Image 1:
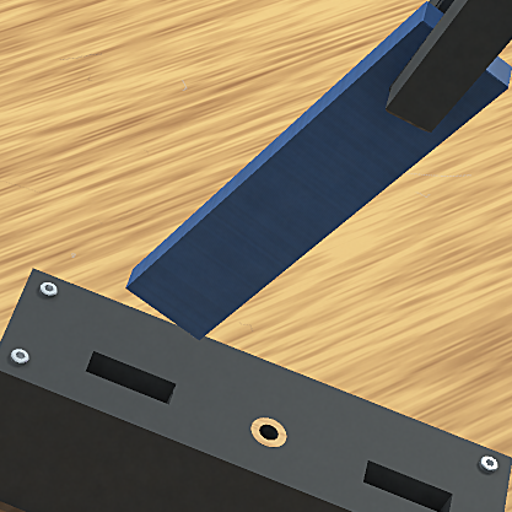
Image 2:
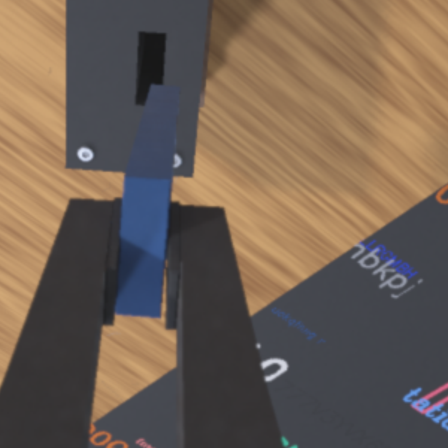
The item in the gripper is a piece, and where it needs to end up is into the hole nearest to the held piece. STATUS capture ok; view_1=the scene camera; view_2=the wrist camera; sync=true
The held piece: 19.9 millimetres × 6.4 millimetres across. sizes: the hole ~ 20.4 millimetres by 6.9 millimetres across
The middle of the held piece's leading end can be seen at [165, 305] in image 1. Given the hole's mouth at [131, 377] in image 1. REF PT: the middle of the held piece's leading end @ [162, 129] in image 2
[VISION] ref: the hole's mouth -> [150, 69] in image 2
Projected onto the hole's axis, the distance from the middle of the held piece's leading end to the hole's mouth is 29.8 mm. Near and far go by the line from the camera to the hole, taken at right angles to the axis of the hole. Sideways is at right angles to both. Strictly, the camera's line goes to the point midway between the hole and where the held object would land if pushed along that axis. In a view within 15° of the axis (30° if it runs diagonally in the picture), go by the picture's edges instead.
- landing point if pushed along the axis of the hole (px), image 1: [126, 391]
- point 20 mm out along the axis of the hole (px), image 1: [157, 320]
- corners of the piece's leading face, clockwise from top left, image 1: [132, 269], [205, 321], [198, 341], [124, 288]
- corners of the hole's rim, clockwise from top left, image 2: [138, 31], [166, 33], [161, 107], [135, 105]
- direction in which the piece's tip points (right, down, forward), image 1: [-0.48, 0.45, 0.76]
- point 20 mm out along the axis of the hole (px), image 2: [145, 107]
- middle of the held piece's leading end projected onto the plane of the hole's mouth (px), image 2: [168, 71]
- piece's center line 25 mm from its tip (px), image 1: [237, 242]
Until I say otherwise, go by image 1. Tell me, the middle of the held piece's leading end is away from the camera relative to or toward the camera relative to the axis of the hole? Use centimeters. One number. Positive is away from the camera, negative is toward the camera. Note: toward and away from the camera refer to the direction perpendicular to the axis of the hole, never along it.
-0.45
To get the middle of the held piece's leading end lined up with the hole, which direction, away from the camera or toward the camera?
away
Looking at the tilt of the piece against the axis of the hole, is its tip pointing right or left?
left
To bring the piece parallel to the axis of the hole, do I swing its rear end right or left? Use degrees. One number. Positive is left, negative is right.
19
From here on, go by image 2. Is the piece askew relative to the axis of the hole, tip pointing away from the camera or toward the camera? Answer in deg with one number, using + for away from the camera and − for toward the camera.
19
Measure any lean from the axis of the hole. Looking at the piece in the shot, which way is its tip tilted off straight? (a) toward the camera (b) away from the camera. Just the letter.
b
